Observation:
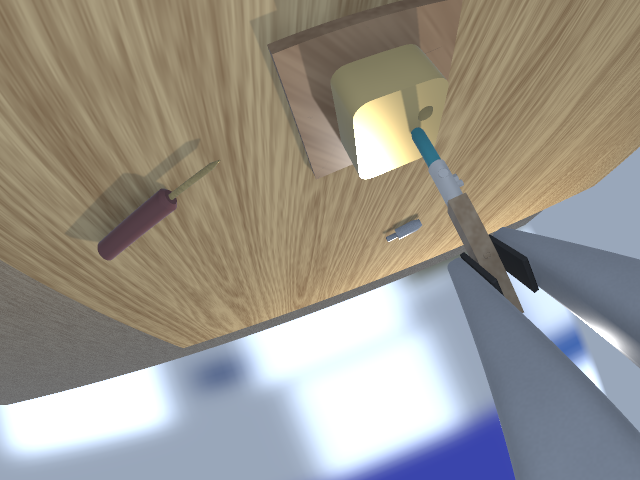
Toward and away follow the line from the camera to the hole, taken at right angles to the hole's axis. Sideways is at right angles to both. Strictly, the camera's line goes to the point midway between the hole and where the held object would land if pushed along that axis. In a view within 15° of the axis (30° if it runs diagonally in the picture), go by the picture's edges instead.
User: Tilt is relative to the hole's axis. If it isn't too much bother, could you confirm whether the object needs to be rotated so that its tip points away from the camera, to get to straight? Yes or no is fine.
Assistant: No
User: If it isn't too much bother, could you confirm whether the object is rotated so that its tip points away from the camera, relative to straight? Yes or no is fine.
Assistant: Yes
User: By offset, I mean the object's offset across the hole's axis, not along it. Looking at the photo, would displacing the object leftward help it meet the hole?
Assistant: No
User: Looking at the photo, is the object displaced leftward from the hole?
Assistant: Yes
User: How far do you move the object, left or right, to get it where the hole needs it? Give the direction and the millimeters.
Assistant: 7.4 mm right
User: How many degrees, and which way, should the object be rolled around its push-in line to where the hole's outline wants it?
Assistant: 9.9° clockwise.
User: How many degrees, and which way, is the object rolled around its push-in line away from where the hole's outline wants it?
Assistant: 9.9° counterclockwise.
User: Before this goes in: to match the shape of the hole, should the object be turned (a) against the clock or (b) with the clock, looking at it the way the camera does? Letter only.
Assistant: b
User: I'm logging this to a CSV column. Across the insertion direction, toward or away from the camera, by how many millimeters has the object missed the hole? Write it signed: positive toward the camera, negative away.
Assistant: -7.9
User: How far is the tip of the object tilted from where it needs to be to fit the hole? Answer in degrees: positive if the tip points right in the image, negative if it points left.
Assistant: +1.7°
